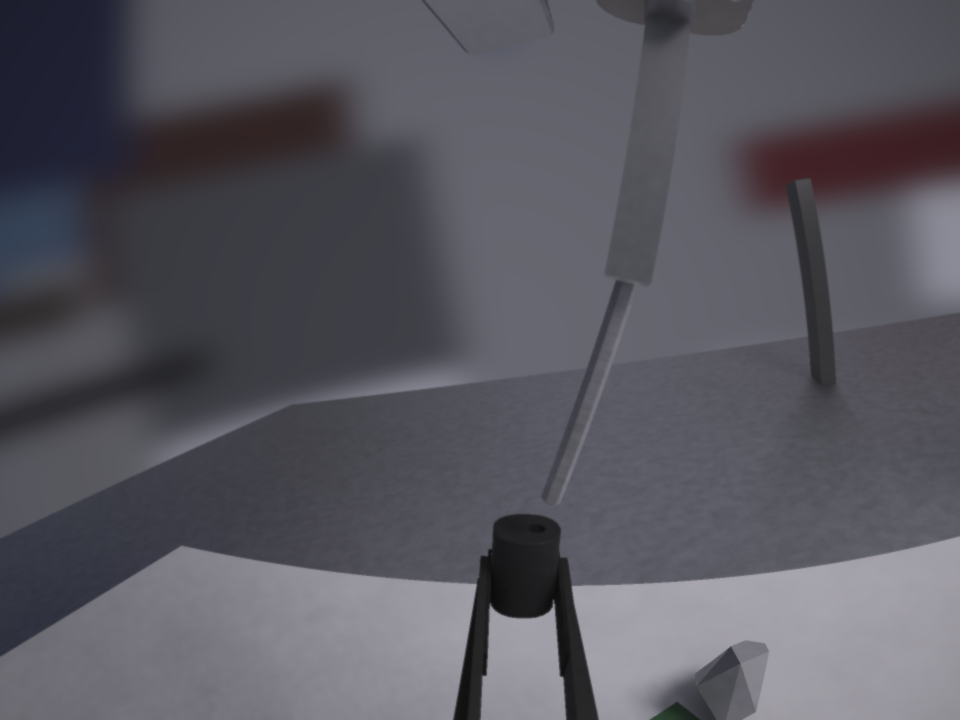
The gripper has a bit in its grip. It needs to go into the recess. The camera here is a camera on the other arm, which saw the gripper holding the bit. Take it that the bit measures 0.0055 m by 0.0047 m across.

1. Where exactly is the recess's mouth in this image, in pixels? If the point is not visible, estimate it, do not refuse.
[536, 528]
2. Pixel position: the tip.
[550, 500]
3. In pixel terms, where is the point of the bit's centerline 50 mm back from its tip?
[615, 318]
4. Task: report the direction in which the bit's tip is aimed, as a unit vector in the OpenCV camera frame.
[-0.27, 0.93, 0.23]
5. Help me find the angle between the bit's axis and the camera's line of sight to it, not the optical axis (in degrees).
64°
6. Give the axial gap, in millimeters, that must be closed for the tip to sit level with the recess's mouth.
10.6 mm
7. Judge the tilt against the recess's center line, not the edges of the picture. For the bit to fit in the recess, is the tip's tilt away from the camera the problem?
Yes
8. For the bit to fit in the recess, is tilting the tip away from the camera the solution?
No
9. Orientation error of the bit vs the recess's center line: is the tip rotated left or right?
left
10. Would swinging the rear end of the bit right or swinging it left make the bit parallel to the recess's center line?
left
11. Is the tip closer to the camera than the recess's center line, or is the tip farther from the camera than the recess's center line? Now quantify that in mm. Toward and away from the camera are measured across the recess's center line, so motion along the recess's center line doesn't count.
closer, 4.1 mm
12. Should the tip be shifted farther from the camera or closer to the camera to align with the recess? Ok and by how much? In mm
farther, 4.1 mm
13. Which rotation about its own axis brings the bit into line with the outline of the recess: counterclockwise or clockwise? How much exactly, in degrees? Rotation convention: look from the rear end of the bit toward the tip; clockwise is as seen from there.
counterclockwise, 4°
